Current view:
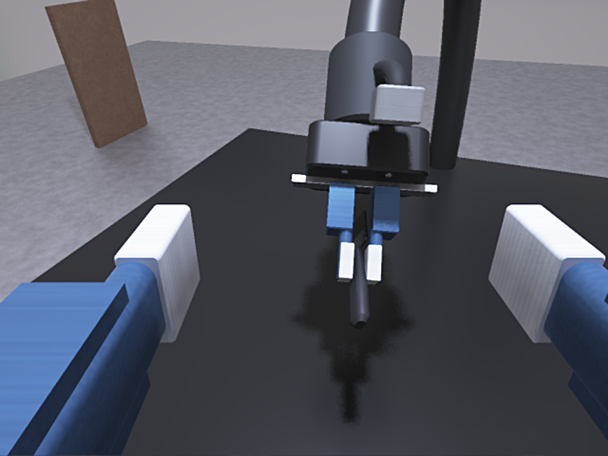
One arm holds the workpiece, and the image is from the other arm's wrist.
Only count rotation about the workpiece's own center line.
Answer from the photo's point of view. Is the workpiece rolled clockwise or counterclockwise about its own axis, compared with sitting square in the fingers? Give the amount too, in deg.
25° clockwise
